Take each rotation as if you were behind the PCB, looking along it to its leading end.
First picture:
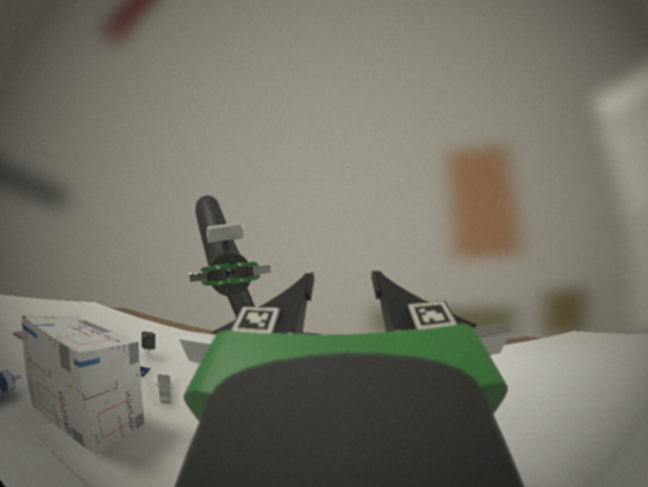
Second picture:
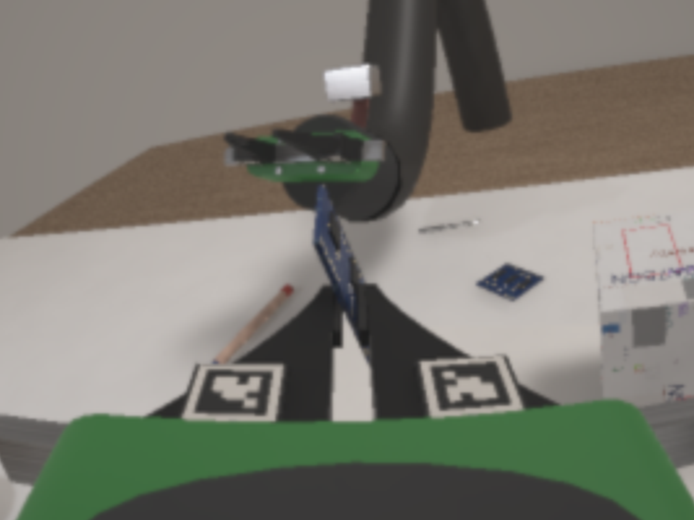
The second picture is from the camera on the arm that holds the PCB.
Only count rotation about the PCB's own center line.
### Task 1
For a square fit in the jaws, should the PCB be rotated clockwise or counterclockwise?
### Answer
clockwise
